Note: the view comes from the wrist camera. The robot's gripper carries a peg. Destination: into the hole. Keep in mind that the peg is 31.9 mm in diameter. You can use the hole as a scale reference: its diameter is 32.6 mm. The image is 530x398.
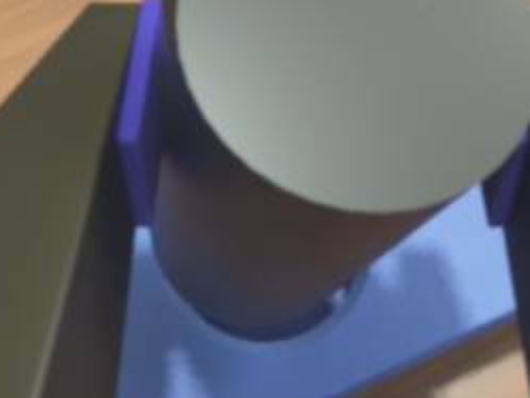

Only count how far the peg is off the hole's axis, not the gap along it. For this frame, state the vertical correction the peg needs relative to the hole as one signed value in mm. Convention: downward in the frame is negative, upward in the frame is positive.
+0.7 mm
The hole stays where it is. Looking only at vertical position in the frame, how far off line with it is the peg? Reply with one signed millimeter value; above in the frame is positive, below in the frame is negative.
-0.7 mm
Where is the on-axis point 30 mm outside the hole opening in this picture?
(260, 196)
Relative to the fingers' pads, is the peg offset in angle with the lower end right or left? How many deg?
Left, 10°
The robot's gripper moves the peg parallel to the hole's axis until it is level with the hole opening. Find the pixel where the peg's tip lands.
(258, 245)
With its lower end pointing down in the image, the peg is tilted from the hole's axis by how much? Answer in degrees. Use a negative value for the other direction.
0
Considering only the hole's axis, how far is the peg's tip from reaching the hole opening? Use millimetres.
Unclear when looking along the axis: probably 9 to 26 mm. A side view would help.
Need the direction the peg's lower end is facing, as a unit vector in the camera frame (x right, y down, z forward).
[-0.17, 0.40, 0.90]
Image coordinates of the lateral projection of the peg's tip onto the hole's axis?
(262, 214)
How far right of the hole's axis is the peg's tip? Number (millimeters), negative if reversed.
-1.2
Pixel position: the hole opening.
(265, 241)
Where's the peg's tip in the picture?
(254, 219)
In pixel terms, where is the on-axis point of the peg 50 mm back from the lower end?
(319, 107)
